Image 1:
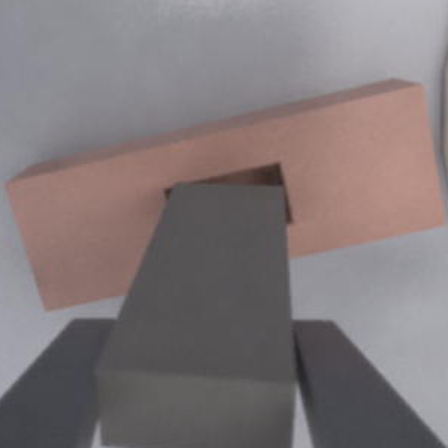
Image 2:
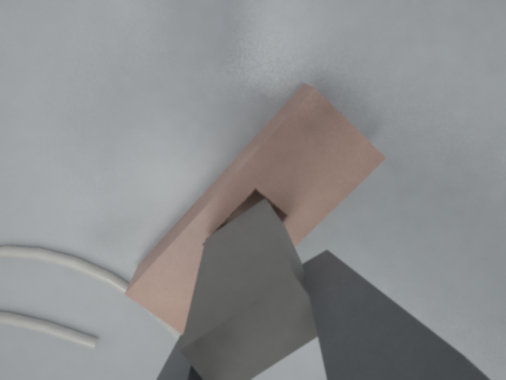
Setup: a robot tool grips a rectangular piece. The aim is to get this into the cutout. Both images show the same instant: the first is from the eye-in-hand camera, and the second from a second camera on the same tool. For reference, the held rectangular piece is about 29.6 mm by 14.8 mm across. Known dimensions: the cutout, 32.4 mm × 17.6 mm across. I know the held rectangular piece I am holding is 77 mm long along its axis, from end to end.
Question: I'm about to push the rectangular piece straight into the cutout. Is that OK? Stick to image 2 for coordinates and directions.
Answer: No. Tilt the rectangular piece's back end 9° to the far side, pivoting on its tip. Turn it 14° counterclockwise, as seen from its back end. Then push it straight in.

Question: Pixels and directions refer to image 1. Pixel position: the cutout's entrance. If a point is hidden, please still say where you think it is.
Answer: (229, 206)

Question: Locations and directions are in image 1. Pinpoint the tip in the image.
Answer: (228, 209)

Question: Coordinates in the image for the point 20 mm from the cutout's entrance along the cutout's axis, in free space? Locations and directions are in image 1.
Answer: (231, 229)

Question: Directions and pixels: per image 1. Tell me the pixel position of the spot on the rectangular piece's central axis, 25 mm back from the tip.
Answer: (221, 251)

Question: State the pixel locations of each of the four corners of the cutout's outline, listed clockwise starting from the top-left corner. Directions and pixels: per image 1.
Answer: (165, 189), (279, 163), (292, 222), (180, 247)

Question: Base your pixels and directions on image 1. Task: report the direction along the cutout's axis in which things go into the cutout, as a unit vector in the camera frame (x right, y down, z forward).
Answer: [0.03, -0.21, 0.98]

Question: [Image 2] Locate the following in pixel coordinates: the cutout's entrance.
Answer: (245, 230)

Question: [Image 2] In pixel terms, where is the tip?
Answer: (245, 232)

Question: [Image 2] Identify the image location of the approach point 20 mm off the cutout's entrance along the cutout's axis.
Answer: (246, 254)

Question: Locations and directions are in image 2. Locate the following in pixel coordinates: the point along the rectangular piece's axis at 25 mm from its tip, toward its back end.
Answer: (247, 254)

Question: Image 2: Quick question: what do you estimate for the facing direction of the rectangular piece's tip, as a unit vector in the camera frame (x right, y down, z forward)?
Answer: [-0.04, -0.18, 0.98]

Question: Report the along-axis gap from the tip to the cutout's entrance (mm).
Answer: 2.4 mm

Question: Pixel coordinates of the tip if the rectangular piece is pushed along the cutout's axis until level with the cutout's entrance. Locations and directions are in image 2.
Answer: (245, 230)

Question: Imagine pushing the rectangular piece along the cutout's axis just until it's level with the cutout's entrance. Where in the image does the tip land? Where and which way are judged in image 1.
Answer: (228, 206)

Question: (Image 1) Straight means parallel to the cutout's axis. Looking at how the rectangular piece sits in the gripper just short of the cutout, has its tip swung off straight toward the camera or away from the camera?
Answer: Its tip has swung 6° toward the camera.
